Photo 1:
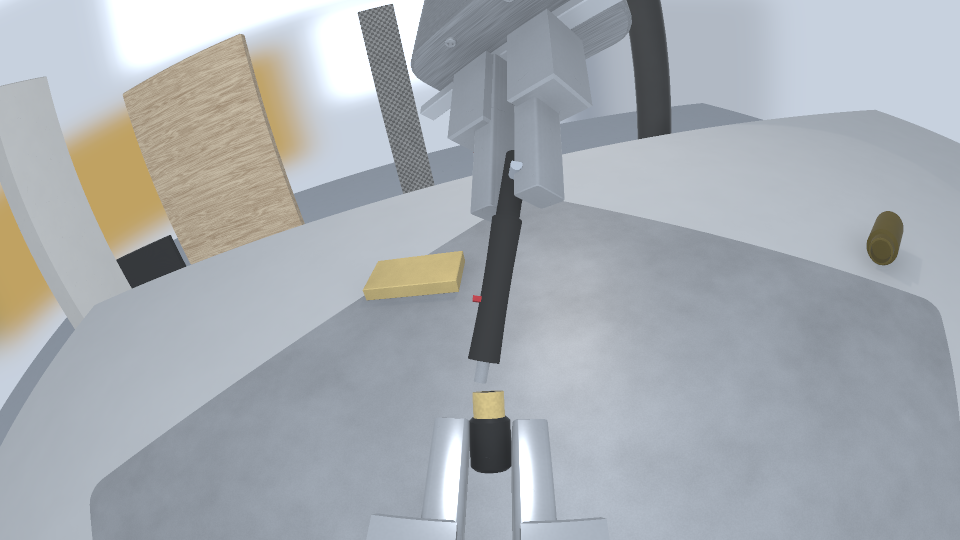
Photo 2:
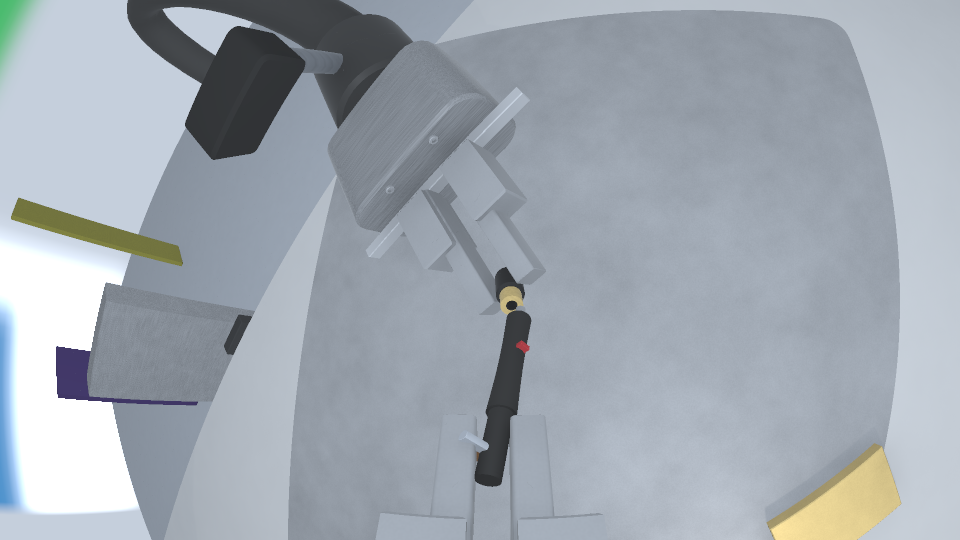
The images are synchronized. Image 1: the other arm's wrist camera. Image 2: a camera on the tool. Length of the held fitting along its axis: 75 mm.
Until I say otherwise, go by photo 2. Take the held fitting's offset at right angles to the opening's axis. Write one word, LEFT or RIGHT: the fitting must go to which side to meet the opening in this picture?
LEFT

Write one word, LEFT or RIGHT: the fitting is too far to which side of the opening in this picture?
RIGHT

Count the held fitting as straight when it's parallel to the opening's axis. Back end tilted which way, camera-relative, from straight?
Away from the camera.

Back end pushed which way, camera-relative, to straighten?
Toward the camera.

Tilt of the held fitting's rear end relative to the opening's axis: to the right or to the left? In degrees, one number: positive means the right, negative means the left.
-12

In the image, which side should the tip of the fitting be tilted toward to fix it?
Left
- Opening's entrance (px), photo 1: [488, 391]
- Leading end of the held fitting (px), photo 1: [480, 382]
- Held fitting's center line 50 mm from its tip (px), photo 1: [506, 225]
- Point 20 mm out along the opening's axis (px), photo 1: [484, 325]
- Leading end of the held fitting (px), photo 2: [520, 309]
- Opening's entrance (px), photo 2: [511, 305]
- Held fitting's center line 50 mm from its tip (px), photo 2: [502, 409]
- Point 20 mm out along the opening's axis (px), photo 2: [515, 334]
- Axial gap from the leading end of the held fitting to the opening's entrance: 2.9 mm
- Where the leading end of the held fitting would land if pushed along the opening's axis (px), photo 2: [520, 305]
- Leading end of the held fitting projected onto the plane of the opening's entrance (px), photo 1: [480, 391]
